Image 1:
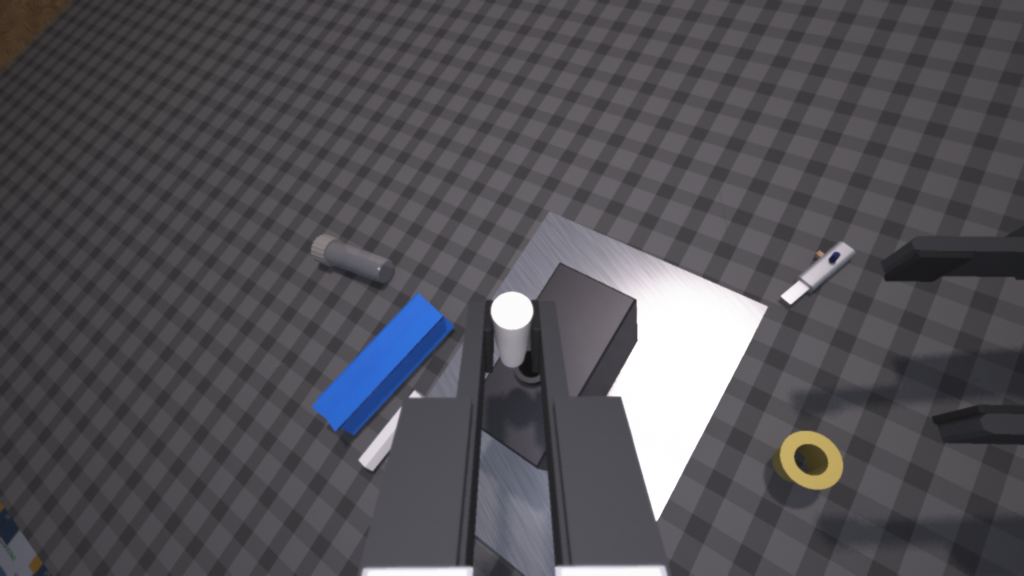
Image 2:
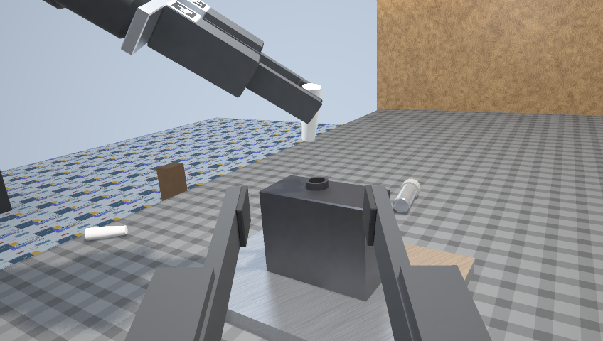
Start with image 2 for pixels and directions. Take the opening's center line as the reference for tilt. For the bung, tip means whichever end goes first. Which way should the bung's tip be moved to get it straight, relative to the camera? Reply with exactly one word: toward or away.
toward
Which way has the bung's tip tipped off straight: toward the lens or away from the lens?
Away from the lens, by 14°.
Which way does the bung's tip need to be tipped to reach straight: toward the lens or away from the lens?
Toward the lens, by 14°.
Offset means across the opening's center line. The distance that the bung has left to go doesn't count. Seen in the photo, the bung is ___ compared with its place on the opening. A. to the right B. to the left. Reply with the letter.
B
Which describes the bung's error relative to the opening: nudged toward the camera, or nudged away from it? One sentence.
It's nudged away from the camera.
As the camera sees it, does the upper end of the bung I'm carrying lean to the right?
Yes
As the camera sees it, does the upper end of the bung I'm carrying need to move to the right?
No
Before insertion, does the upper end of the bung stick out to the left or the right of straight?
right
